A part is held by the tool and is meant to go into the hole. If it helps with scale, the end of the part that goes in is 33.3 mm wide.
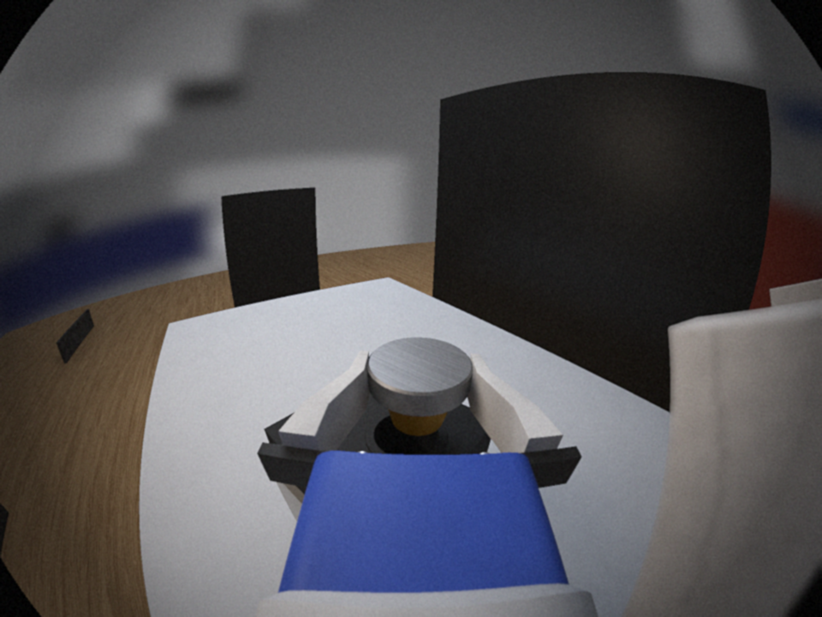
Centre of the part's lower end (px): (417, 417)
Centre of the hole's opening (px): (406, 433)
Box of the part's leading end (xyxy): [391, 401, 443, 435]
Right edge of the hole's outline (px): (439, 434)
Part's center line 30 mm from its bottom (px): (420, 367)
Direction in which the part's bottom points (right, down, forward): [-0.03, 0.92, 0.40]
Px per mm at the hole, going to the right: 1.9
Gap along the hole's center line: 11 mm
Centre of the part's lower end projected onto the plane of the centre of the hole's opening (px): (416, 432)
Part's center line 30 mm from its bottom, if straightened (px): (420, 367)

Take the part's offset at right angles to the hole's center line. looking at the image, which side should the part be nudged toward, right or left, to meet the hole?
left

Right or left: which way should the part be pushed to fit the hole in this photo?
It should be pushed to the left.

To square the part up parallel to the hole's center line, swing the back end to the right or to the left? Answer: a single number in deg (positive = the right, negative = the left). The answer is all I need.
0

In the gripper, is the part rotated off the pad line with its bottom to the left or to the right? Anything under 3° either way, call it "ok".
ok

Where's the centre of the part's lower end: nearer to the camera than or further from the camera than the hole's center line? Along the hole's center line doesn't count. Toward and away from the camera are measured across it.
Further

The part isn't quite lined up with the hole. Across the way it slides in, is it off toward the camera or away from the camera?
away
